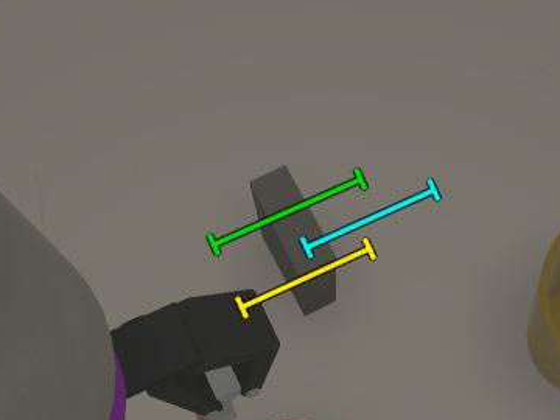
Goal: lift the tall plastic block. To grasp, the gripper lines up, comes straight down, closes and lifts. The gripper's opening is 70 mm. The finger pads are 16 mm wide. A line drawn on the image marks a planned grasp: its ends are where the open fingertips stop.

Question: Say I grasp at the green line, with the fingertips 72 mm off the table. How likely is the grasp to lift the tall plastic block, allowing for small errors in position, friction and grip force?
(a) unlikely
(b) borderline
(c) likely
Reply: a
